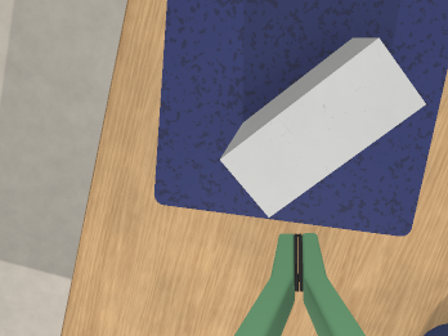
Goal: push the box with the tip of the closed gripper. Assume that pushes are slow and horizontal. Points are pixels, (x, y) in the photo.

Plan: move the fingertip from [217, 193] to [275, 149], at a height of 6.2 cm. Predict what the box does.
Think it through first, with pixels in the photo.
In the photo, it goes mostly right.
The center of mass is at [316, 115]. Projected to the push's height, it's at [317, 119].
The push's line passes through the center of mass.
Pushing right, through the center of mass, slides it with almost no turn.
Answer: It slides along with almost no turn.
